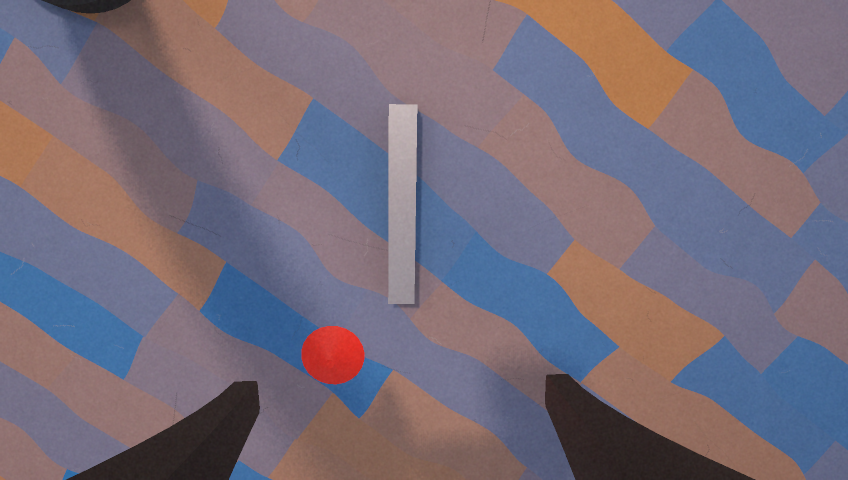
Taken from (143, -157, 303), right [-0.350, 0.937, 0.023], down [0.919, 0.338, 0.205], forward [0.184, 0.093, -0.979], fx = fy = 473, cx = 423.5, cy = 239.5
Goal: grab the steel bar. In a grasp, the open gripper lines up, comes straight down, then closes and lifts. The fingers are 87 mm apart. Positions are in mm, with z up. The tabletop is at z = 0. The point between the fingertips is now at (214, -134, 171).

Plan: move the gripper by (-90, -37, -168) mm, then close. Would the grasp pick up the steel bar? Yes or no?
Yes

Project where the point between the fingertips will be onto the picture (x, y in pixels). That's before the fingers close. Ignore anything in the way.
(401, 103)

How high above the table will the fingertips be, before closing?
3 mm
